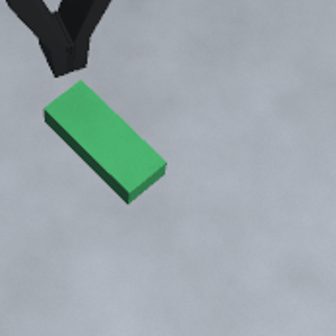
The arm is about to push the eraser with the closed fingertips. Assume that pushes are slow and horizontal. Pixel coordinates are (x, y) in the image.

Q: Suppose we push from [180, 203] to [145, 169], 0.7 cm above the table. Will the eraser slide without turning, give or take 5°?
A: Yes.
